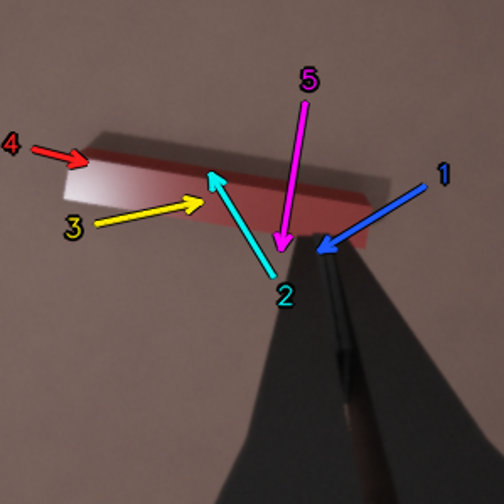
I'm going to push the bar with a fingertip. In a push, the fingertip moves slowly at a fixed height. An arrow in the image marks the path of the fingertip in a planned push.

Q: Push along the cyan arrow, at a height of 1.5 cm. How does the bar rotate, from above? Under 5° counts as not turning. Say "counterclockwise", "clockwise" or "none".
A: counterclockwise
